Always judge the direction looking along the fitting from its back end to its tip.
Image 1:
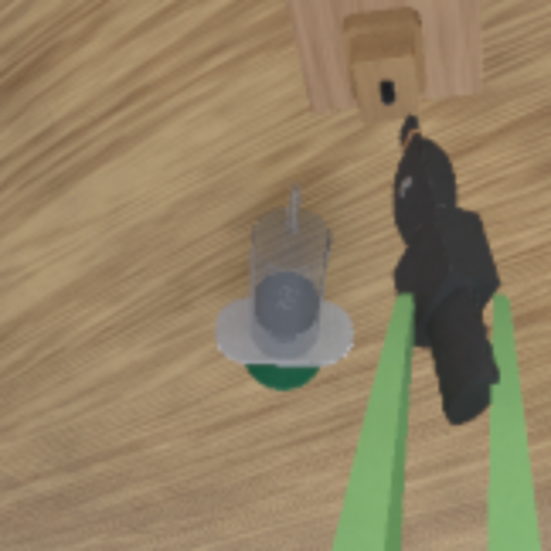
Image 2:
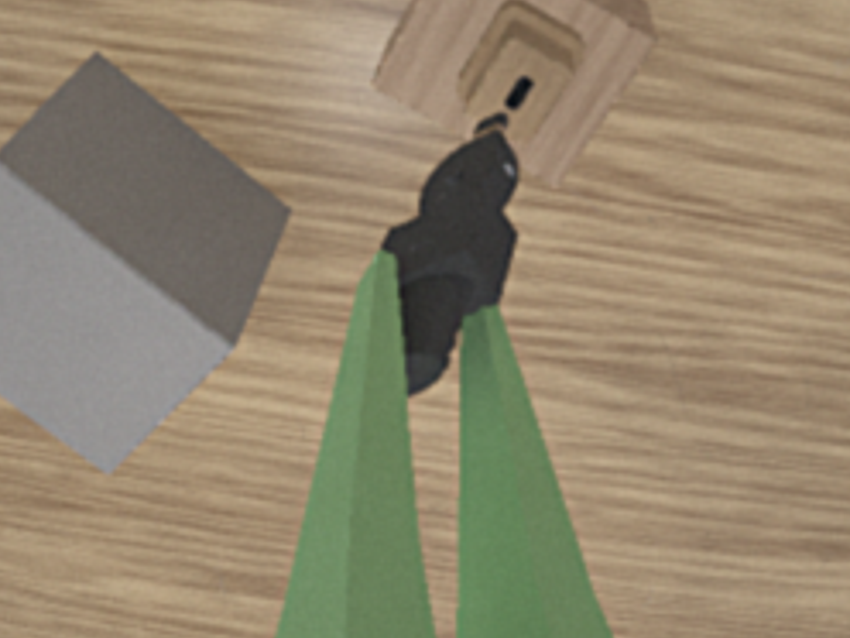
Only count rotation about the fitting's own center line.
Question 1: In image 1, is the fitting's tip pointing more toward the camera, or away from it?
Away

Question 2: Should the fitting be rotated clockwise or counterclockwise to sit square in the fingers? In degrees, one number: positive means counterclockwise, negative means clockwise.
29
